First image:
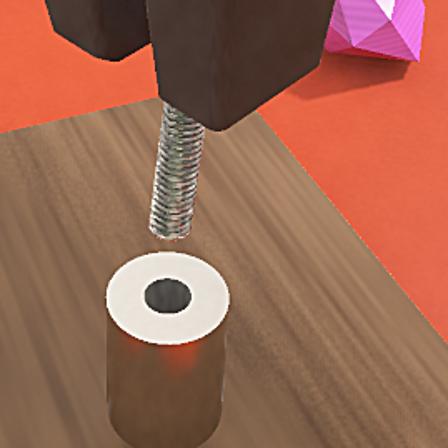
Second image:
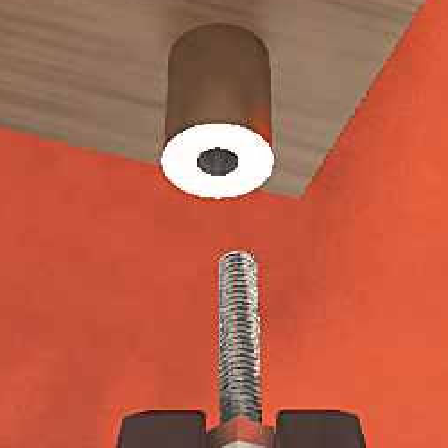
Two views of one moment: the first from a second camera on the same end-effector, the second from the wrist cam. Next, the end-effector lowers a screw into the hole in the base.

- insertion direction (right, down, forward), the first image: [-0.02, 0.89, 0.46]
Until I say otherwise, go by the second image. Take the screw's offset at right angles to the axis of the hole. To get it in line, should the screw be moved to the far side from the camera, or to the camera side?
To the camera side, 1.6 mm.
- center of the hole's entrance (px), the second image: [217, 161]
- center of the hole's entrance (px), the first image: [167, 295]
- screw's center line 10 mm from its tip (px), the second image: [239, 372]
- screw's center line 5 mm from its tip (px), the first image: [177, 168]
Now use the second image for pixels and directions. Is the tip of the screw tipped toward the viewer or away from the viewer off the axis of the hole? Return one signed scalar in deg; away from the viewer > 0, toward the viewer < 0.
6
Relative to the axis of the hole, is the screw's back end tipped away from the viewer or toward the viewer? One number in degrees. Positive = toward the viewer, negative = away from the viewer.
6
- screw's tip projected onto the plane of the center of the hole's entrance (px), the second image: [237, 174]
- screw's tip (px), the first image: [169, 227]
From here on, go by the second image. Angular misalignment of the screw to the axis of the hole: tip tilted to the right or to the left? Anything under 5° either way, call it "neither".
neither
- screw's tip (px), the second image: [237, 262]
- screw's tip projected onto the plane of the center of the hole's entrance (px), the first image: [166, 319]
